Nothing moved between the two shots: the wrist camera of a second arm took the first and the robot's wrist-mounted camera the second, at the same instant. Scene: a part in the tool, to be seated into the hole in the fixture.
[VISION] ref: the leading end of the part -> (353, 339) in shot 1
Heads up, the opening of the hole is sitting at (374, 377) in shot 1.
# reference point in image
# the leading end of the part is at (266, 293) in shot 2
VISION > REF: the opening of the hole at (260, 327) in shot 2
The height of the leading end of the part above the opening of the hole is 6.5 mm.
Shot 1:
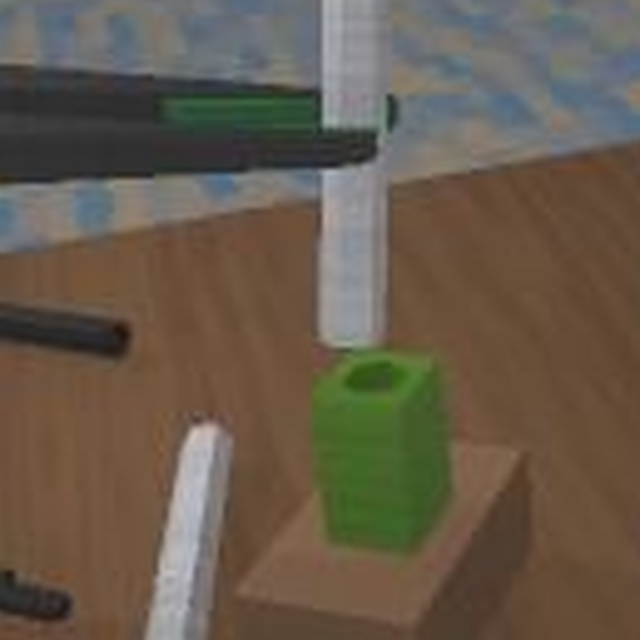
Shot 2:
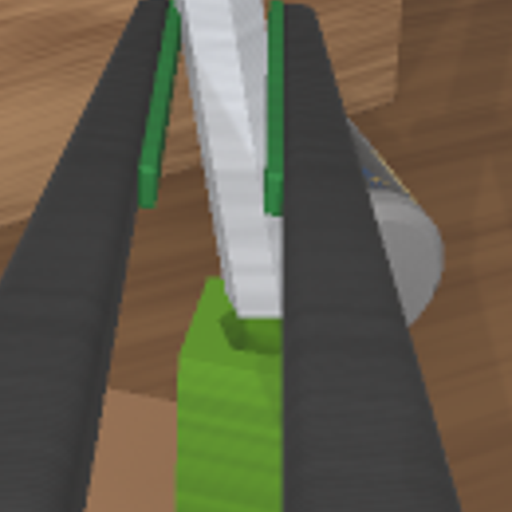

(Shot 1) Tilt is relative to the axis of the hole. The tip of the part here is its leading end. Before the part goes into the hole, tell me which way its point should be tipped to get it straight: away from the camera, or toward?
Away

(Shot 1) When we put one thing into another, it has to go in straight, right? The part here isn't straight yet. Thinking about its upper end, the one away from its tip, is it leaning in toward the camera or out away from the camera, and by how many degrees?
Out away from the camera, 9 degrees.

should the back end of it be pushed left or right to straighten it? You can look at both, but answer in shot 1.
left
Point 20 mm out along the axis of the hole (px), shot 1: (360, 253)
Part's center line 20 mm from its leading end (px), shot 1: (354, 205)
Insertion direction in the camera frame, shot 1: [0.07, 0.93, 0.37]
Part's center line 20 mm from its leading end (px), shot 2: (239, 129)
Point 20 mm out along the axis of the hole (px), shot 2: (267, 174)
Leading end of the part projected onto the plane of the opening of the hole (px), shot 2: (264, 342)
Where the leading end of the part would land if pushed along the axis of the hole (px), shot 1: (357, 378)

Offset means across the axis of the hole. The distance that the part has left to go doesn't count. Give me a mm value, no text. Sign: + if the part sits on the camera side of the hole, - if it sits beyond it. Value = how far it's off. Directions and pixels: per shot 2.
2.5

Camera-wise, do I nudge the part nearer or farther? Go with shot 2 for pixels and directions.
farther
